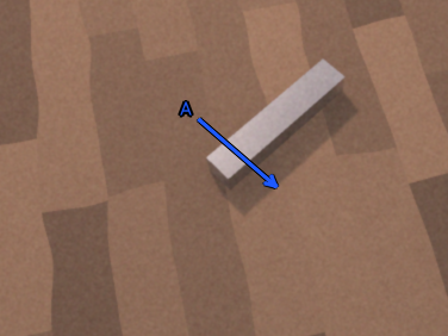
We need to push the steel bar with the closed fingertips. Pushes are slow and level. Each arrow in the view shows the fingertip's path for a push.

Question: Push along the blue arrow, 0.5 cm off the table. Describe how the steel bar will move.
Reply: It slides, and turns counterclockwise by about 40° (seen from above).
